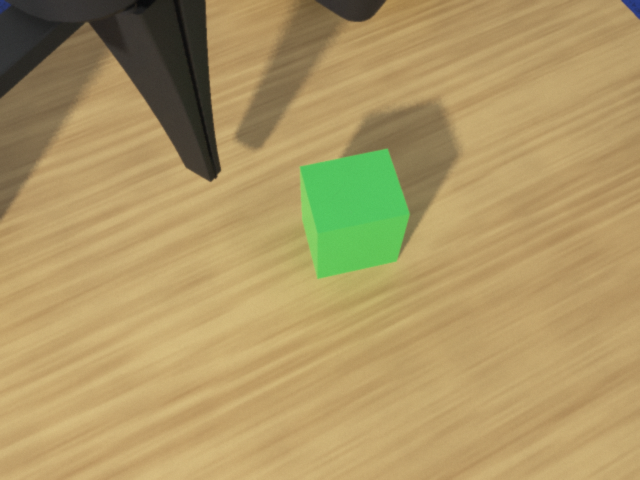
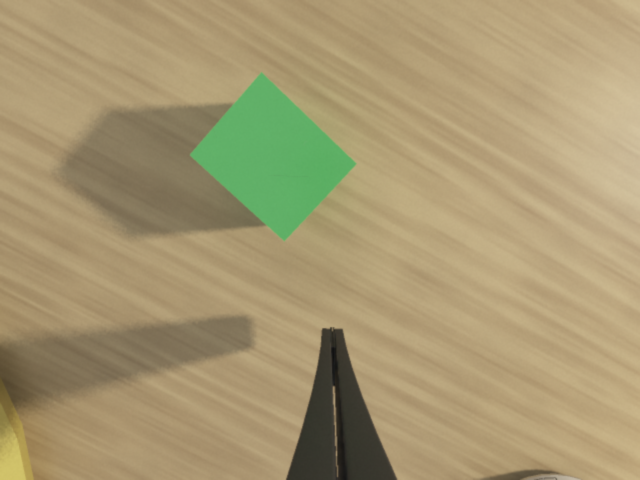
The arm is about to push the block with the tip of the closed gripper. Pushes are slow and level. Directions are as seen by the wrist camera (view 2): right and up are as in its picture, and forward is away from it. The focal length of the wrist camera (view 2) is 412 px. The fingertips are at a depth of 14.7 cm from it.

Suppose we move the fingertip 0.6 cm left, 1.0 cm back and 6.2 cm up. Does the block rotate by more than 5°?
Yes.

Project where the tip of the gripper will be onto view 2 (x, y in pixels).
(313, 166)

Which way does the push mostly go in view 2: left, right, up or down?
up

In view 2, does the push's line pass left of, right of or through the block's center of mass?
Right of it

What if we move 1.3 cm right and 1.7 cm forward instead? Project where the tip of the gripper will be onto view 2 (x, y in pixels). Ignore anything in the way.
(363, 334)

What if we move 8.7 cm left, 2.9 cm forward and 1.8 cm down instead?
(126, 370)
